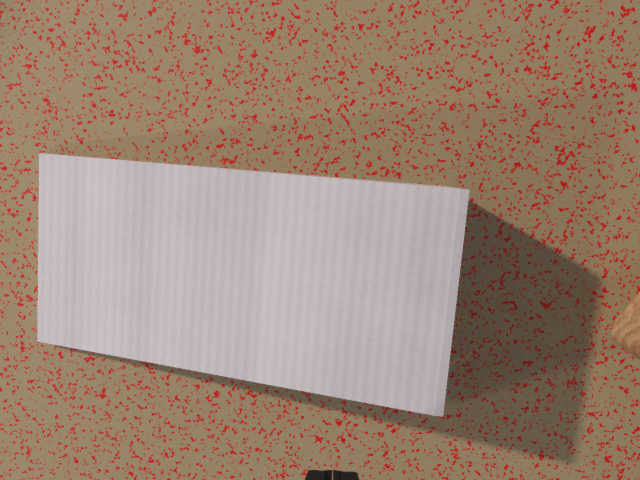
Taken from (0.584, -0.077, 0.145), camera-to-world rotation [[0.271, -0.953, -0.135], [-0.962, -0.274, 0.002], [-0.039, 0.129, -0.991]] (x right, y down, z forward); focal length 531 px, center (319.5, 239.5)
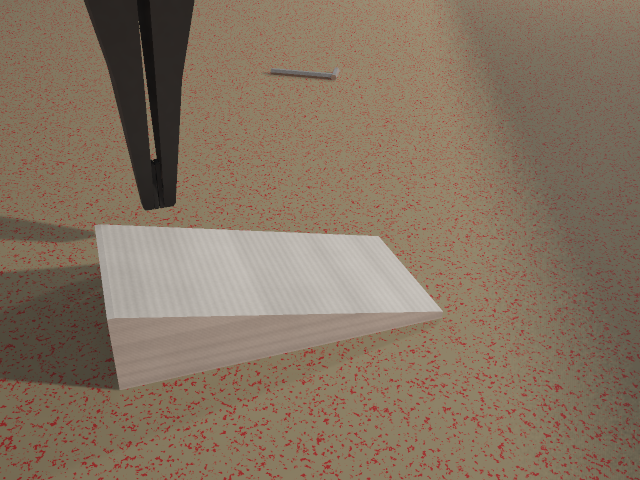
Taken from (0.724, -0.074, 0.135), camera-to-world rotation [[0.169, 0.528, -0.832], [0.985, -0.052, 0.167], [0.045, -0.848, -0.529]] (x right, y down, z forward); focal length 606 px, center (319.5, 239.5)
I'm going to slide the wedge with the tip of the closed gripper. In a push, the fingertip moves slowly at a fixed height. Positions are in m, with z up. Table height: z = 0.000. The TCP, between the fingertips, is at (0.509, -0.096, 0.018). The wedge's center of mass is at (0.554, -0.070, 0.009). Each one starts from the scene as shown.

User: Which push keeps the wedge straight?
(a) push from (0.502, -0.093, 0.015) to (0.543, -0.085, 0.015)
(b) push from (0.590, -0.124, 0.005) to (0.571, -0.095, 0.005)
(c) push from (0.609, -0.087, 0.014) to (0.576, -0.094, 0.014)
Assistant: (b)

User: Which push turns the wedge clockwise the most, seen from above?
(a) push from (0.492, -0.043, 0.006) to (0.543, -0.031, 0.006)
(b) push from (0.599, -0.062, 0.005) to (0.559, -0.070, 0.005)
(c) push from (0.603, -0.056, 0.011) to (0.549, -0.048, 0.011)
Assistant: (a)

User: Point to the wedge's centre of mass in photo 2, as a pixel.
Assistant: (230, 289)

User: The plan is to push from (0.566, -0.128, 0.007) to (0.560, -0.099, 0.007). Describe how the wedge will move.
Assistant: It slides along with almost no turn.

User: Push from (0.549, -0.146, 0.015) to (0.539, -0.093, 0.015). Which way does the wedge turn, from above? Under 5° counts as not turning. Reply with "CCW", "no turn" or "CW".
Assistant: CW

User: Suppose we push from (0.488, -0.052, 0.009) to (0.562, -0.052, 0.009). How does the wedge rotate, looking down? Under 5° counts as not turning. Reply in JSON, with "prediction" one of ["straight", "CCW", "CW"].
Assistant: {"prediction": "CW"}

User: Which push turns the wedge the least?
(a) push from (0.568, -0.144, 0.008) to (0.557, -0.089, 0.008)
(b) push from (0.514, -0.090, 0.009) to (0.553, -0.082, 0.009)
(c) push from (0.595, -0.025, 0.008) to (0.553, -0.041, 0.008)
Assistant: (a)

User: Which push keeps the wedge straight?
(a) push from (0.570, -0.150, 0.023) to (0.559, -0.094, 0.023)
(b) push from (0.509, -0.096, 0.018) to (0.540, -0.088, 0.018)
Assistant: (a)
